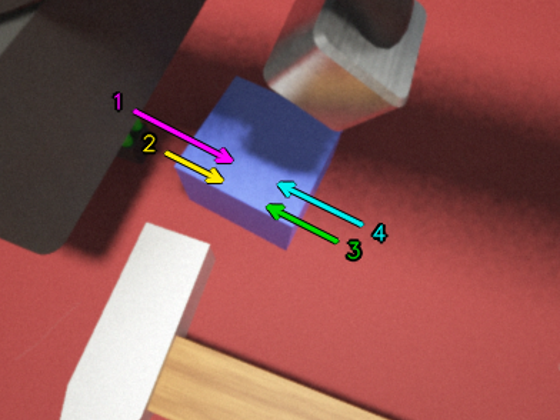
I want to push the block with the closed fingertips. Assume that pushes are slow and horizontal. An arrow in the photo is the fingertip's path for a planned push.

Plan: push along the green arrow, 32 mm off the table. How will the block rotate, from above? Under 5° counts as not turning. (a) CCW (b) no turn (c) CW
c
